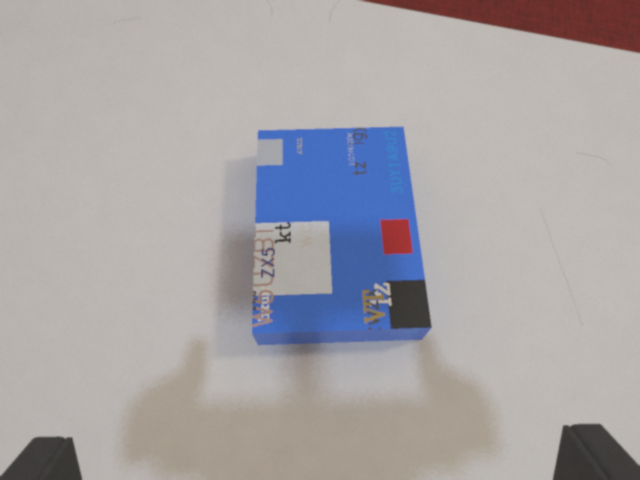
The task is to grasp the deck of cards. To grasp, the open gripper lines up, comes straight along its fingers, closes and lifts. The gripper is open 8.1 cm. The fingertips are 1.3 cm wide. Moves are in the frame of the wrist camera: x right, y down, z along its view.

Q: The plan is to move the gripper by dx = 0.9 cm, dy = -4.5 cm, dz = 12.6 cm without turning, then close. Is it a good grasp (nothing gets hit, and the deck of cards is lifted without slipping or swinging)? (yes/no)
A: yes

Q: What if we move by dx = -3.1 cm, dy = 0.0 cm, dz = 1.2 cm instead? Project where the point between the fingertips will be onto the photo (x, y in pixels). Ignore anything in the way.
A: [162, 431]

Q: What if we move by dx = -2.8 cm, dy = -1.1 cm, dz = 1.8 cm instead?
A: [186, 365]

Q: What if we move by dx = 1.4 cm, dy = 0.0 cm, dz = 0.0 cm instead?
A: [400, 460]

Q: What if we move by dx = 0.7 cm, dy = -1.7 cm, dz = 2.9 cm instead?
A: [348, 328]

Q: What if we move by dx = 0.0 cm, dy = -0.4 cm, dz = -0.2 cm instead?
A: [319, 442]

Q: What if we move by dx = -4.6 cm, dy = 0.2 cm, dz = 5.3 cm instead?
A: [158, 378]
